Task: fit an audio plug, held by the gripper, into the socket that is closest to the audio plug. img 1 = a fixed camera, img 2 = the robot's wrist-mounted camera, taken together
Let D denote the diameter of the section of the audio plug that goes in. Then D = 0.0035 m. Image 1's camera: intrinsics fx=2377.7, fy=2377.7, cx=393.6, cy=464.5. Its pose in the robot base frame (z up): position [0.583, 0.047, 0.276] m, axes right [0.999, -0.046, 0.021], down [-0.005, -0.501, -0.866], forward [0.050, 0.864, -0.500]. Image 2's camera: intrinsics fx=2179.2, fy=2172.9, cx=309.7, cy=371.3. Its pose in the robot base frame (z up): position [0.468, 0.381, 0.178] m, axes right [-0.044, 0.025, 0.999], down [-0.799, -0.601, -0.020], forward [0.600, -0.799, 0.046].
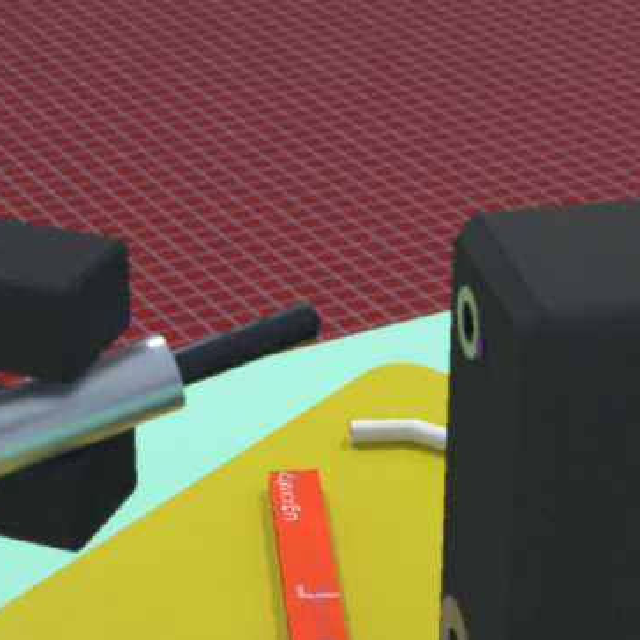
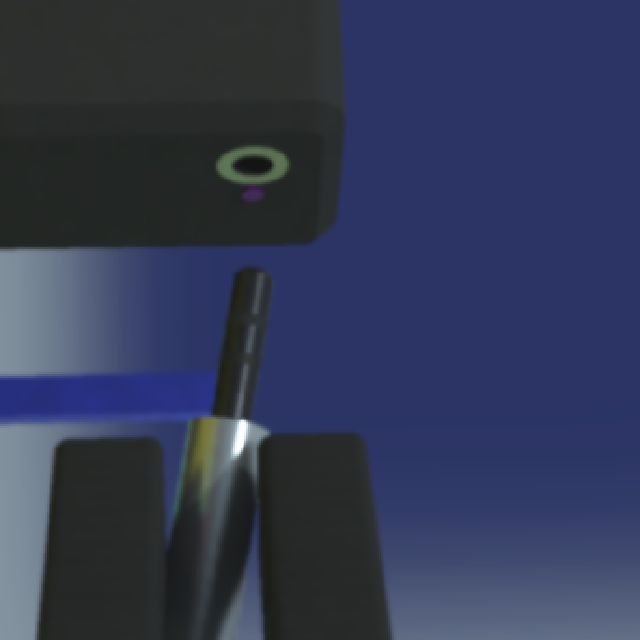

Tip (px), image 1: x=315, y=318
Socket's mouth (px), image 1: x=468, y=322
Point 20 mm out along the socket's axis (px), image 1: x=246, y=344
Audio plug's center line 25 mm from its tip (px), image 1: x=52, y=414
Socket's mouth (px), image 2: x=253, y=165
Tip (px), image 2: x=255, y=271
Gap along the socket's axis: 13 mm
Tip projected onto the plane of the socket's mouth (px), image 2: x=251, y=142
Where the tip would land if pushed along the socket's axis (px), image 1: x=455, y=304
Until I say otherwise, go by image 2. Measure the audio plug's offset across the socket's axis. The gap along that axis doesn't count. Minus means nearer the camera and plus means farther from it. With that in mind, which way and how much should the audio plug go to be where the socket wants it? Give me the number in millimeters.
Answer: +4 mm
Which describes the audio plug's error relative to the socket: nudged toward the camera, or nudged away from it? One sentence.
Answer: It's nudged toward the camera.
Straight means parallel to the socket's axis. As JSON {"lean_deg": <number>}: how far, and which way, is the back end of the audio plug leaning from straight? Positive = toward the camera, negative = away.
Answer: {"lean_deg": -10}
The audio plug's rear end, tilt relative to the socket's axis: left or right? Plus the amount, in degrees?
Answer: Left, 11°
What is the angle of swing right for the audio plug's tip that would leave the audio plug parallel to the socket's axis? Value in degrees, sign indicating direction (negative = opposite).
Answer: -11
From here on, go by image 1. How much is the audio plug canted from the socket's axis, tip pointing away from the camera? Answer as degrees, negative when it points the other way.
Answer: 5
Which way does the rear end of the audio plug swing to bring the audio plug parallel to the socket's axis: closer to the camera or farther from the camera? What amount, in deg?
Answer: Farther, 5°
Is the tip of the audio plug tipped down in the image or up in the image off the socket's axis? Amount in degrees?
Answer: Up, 14°
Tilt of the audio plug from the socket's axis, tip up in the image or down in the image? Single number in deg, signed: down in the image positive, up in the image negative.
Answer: -14
